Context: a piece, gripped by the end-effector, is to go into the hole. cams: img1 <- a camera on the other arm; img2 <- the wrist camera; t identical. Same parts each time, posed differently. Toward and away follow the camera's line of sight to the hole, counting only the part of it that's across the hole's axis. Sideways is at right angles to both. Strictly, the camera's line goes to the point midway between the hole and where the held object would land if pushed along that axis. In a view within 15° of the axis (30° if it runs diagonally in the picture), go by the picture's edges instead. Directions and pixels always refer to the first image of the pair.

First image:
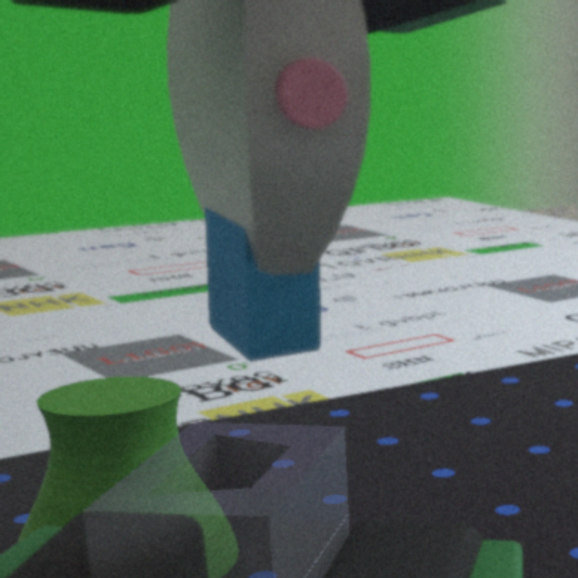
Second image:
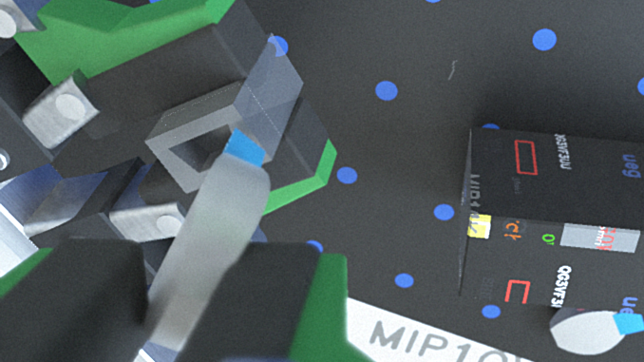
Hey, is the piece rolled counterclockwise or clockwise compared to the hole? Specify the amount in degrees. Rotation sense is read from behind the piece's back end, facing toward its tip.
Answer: 34° counterclockwise
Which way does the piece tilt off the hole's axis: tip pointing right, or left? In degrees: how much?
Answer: 2° left
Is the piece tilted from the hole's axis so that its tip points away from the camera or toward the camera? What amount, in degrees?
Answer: 1° toward
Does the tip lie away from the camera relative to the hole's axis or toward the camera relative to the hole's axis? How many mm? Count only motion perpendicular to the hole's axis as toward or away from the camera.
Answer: 6.5 mm away
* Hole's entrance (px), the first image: (227, 464)
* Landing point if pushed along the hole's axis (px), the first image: (272, 427)

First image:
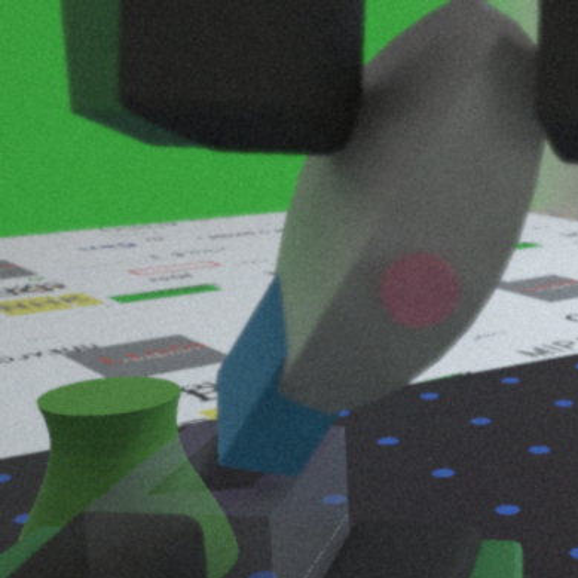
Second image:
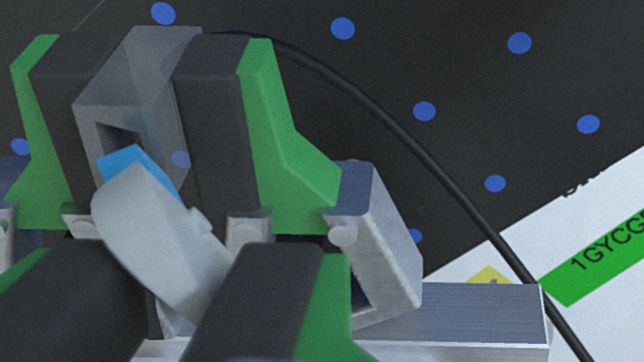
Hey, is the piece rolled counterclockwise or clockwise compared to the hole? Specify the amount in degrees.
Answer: 24° counterclockwise
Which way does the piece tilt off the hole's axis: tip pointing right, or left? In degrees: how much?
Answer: 30° left
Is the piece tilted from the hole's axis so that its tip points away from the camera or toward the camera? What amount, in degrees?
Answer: 15° away
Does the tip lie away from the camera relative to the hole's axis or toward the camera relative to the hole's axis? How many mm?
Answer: 1.4 mm toward
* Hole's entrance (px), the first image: (227, 464)
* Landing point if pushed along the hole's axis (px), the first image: (257, 469)

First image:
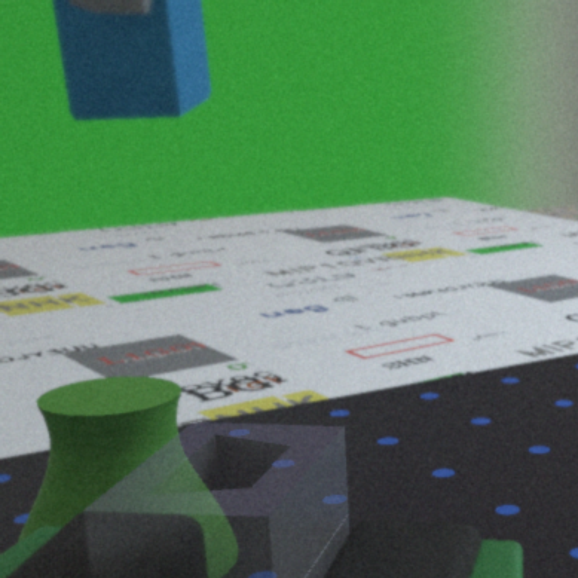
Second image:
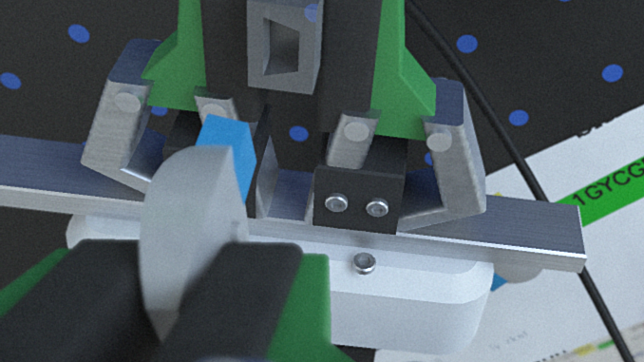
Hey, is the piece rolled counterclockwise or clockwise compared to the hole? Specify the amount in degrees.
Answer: 7° counterclockwise
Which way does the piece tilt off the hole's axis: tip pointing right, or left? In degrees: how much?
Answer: 2° right
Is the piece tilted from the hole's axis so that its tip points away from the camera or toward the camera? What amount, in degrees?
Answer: 5° away
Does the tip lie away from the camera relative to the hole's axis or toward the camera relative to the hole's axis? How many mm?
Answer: 0.2 mm toward
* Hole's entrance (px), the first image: (227, 464)
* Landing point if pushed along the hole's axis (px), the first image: (183, 469)

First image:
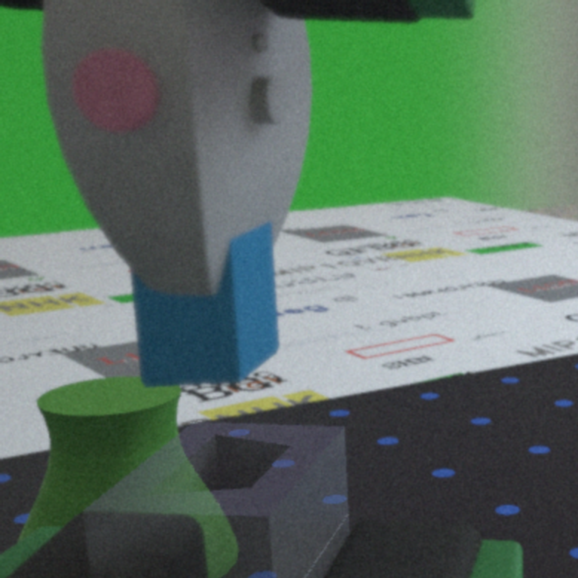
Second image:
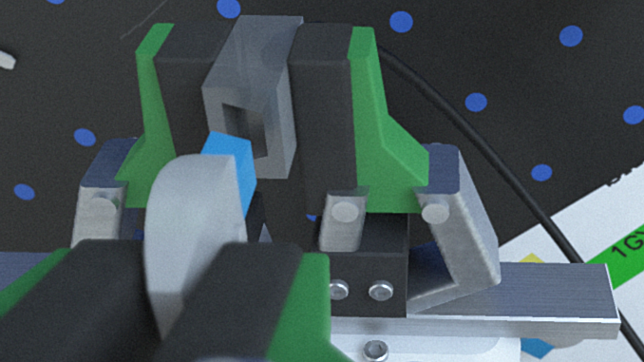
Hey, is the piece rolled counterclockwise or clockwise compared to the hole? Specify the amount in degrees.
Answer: 0°
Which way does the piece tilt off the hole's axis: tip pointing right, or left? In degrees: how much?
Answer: 0°
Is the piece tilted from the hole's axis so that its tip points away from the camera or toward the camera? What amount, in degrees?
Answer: 0°
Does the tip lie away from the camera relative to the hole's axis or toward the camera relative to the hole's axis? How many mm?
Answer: 0.0 mm
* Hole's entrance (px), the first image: (227, 464)
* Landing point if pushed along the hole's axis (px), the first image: (227, 464)

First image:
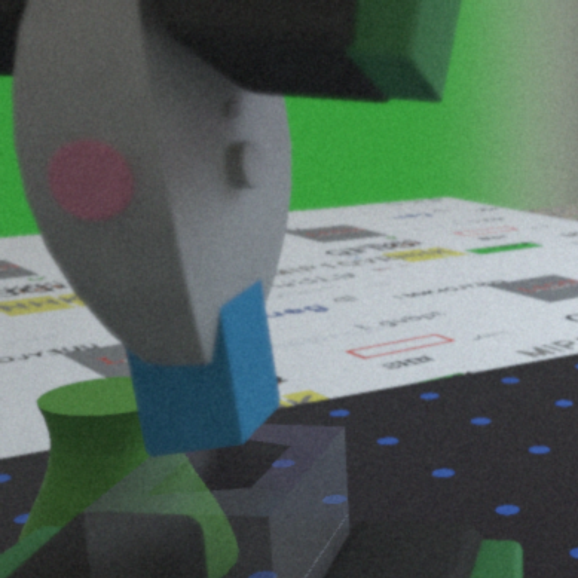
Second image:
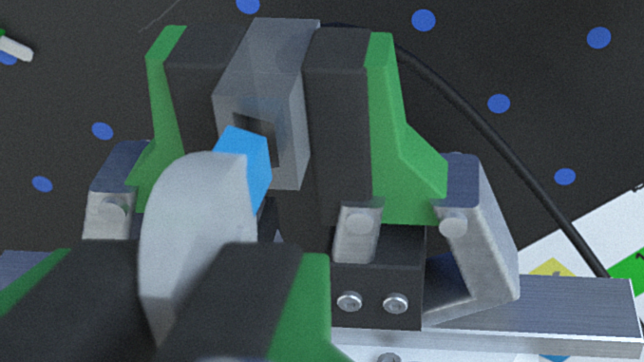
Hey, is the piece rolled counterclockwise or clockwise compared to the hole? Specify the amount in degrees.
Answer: 0°
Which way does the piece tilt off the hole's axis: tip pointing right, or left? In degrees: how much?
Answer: 5° right
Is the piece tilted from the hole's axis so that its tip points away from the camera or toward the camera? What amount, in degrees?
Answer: 0°
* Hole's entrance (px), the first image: (227, 464)
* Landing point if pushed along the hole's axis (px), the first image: (225, 464)
